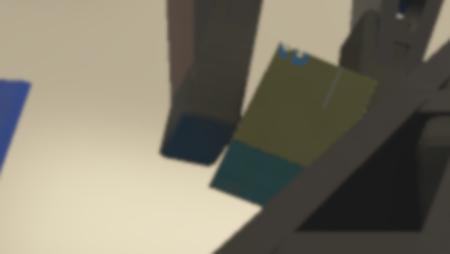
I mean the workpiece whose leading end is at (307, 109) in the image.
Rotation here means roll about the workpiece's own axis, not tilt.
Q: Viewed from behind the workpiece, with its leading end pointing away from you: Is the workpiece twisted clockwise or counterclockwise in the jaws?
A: counterclockwise
